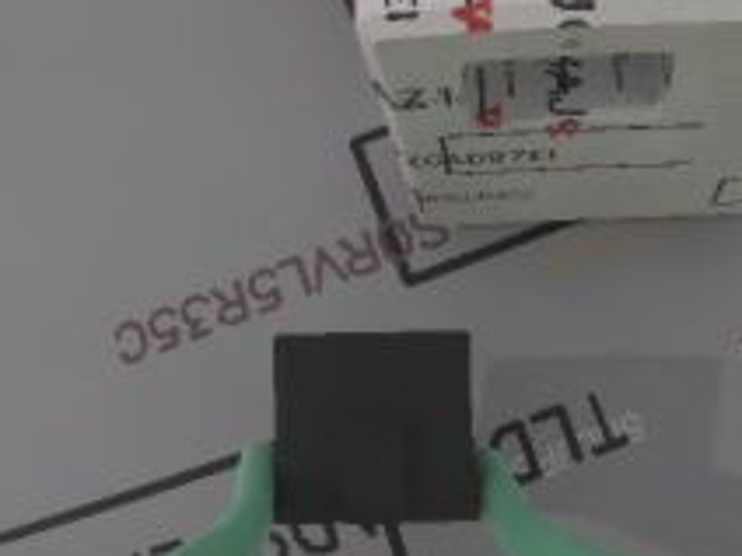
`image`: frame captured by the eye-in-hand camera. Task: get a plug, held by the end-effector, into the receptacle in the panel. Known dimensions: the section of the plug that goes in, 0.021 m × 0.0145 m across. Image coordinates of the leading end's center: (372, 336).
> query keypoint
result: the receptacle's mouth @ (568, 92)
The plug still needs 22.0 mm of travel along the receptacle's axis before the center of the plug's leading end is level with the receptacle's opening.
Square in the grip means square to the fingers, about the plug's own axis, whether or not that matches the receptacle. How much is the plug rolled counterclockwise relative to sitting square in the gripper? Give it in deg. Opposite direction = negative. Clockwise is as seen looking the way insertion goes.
7

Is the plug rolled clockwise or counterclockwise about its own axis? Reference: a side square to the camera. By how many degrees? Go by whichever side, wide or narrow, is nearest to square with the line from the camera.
counterclockwise, 1 deg

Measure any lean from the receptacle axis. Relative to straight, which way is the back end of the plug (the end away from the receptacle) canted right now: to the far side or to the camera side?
Far side

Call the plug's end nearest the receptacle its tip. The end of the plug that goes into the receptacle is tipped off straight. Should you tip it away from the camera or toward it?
away

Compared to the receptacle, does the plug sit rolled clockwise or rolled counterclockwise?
clockwise

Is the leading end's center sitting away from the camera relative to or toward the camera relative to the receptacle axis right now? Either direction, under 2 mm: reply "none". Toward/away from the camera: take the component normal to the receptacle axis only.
away

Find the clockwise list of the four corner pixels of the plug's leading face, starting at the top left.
(271, 334), (471, 329), (461, 338), (286, 342)

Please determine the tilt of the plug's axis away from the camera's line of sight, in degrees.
86 deg

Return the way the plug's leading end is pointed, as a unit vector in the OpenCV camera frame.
[-0.01, -0.99, 0.11]
